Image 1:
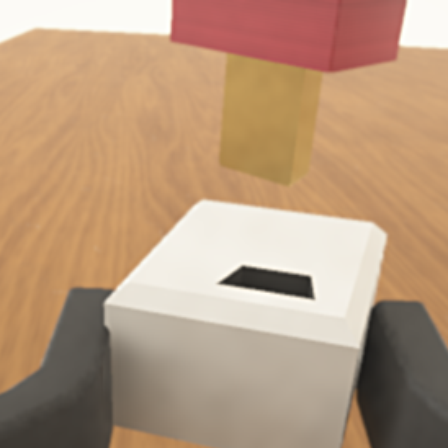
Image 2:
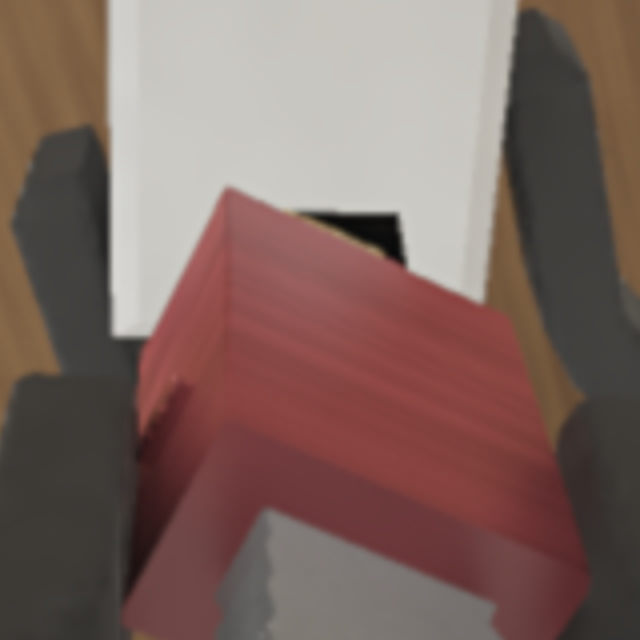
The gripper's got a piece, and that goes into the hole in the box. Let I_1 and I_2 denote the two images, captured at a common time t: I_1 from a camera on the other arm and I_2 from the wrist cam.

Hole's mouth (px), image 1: [270, 280]
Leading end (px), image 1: [267, 171]
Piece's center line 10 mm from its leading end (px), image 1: [280, 54]
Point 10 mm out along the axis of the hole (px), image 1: [281, 177]
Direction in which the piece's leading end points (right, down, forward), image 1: [-0.05, 0.83, 0.56]
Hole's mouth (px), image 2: [340, 252]
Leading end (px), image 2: [316, 261]
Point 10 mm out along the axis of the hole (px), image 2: [346, 318]
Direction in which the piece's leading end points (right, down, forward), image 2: [0.00, -0.56, 0.83]
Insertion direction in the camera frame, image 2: [0.02, -0.56, 0.82]
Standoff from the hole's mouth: 0.9 cm
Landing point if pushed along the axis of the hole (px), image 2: [312, 202]
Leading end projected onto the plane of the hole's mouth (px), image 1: [258, 265]

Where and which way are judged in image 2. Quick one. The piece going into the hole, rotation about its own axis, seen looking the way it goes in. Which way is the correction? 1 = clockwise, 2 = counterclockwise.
2

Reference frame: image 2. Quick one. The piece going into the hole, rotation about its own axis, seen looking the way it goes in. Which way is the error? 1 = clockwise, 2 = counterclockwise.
1

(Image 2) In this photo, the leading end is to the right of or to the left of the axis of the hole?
Left

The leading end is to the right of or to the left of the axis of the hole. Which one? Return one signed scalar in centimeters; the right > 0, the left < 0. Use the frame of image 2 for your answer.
-0.1

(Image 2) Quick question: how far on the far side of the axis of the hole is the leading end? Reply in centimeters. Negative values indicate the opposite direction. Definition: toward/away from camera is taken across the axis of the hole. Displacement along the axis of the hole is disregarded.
-0.3

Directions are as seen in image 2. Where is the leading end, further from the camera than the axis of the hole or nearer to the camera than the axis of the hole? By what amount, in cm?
Nearer, 0.3 cm

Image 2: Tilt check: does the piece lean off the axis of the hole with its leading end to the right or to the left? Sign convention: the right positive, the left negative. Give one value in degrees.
-1
